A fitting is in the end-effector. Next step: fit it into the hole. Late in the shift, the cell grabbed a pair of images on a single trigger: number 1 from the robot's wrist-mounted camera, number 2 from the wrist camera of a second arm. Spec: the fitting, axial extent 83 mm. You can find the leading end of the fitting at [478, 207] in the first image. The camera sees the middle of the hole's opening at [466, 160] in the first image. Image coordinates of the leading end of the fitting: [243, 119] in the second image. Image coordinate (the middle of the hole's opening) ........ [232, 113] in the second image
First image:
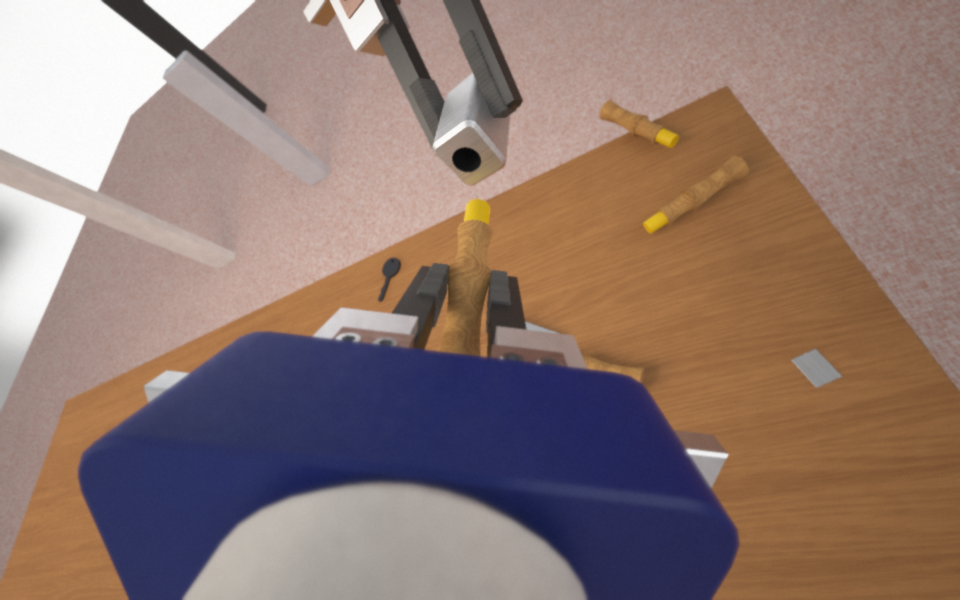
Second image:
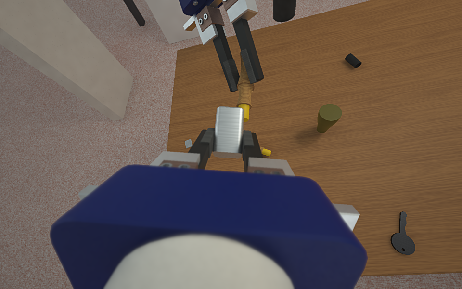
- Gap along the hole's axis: 3.0 mm
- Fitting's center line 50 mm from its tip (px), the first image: [466, 296]
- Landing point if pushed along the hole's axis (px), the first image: [478, 203]
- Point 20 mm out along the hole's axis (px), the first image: [460, 192]
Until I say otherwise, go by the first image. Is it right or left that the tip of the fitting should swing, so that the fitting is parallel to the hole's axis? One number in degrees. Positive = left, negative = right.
0
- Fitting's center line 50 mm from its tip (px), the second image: [246, 78]
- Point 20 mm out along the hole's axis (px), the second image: [234, 93]
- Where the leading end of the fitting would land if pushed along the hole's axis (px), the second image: [242, 122]
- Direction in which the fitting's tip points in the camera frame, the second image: [-0.09, 0.96, -0.27]
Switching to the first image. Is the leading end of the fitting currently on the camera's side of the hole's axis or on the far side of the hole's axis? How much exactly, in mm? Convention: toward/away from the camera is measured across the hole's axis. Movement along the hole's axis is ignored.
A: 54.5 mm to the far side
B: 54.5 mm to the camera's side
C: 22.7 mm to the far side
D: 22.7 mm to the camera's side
C
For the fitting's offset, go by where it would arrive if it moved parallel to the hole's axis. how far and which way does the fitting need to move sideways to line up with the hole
8.6 mm left
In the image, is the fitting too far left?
No
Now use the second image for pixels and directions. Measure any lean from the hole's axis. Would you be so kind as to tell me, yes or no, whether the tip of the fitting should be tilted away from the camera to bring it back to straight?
Yes
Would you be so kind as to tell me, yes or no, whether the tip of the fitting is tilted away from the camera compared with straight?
No
